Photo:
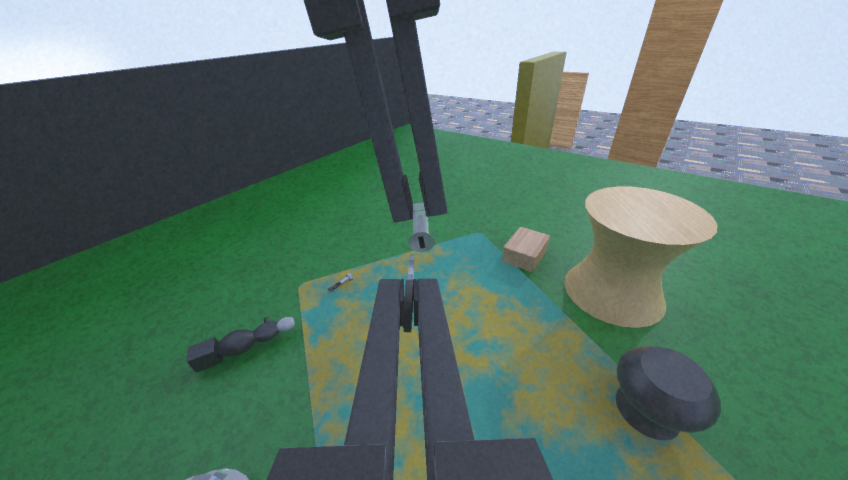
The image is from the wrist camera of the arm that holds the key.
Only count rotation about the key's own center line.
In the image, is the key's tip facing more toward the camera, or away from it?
away

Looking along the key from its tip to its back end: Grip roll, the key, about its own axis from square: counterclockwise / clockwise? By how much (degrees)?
0°
